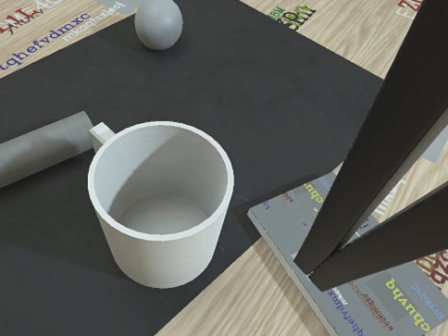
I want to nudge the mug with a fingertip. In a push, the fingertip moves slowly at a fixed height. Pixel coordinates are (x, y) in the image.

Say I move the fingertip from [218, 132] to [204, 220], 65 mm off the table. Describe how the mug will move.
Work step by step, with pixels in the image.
In the image, it goes mostly down.
The center of mass is at [157, 210]. Projected to the push's height, it's at [155, 188].
The push's line passes right of the center of mass.
Pushing down, right of the center of mass, turns it clockwise.
Answer: It slides, and turns clockwise by about 45° (seen from above).
